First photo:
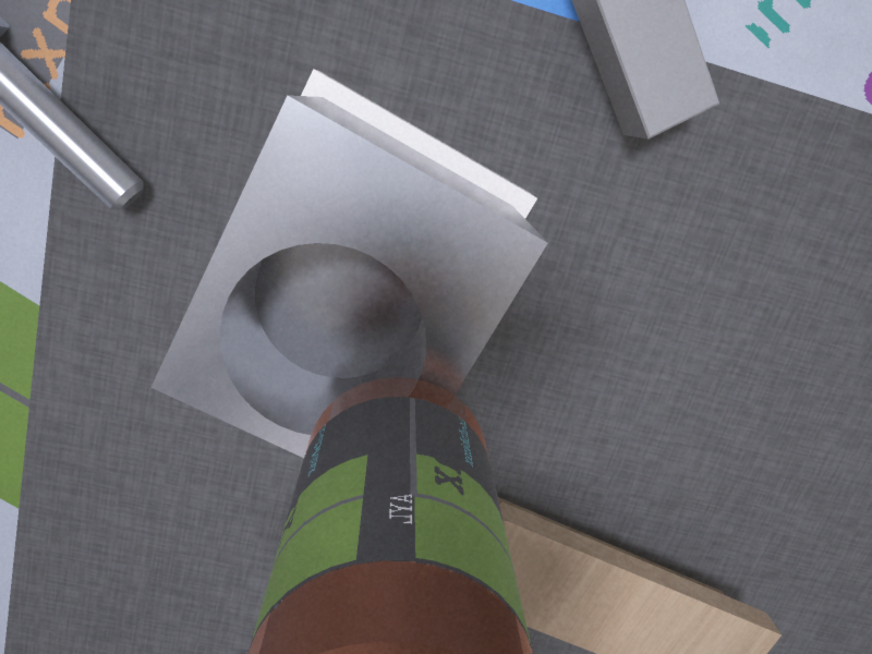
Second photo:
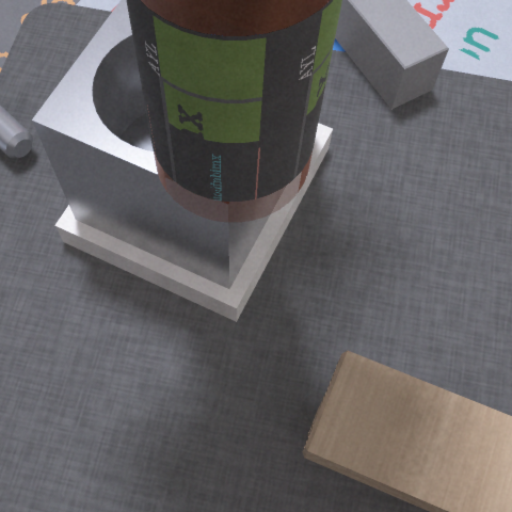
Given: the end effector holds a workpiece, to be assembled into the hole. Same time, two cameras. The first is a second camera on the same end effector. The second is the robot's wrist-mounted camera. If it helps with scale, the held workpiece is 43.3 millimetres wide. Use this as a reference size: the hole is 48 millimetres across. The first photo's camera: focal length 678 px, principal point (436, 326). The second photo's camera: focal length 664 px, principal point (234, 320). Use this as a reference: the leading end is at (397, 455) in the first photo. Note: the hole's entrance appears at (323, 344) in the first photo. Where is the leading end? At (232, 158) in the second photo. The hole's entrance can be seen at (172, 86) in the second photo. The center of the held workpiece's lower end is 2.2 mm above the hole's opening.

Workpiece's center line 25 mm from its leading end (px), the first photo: (395, 515)
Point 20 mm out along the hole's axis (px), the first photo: (311, 377)
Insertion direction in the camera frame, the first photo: [-0.03, -0.32, 0.95]
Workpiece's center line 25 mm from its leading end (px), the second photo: (233, 99)
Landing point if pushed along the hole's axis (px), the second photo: (232, 163)
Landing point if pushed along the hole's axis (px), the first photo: (397, 451)
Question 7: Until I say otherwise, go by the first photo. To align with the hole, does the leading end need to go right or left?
Left
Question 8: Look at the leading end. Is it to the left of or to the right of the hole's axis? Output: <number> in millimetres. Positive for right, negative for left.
21.8
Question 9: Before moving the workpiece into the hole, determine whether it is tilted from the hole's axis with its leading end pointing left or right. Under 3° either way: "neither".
neither
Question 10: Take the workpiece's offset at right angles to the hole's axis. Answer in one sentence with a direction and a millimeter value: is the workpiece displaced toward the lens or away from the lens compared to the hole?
It is displaced 24.7 mm away from the lens.
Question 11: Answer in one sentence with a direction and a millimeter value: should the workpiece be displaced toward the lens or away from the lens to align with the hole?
It should be displaced 24.7 mm toward the lens.
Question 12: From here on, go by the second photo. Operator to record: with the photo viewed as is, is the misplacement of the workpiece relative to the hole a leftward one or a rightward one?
Rightward
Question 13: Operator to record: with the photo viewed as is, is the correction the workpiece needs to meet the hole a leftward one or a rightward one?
Leftward
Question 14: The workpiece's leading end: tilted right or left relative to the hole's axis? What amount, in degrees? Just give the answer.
0°
